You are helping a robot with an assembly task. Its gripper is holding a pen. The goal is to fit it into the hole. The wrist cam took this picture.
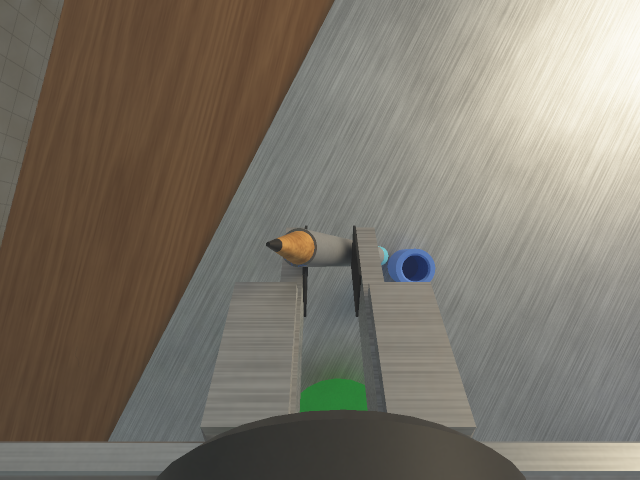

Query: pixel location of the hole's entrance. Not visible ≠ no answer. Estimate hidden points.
[415, 268]
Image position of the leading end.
[378, 256]
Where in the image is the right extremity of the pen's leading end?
[386, 256]
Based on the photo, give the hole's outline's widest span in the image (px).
26
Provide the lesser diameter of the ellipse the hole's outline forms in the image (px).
26
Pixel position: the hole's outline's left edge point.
[402, 268]
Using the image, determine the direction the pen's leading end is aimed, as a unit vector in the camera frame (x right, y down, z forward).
[0.32, 0.06, 0.95]
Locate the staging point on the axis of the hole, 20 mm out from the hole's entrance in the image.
[424, 269]
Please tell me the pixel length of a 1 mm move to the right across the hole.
1.8
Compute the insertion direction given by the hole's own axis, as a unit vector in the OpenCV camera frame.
[0.00, 0.03, 1.00]
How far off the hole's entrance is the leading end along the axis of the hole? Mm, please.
Unclear when looking along the axis: about 6 to 30 mm. A look from the side would help.
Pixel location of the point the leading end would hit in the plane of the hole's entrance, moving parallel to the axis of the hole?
[376, 256]
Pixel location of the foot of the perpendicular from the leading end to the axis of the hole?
[419, 269]
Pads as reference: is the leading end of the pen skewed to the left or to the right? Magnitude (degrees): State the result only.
18° right
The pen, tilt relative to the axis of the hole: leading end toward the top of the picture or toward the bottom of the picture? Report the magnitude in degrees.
1° down
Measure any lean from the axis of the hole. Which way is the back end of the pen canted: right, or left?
It's canted left.
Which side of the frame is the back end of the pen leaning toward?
Left
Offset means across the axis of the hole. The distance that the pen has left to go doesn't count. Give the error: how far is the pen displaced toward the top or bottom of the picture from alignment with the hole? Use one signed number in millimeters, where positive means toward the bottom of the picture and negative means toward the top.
-7 mm
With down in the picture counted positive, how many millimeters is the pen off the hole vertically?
-7 mm
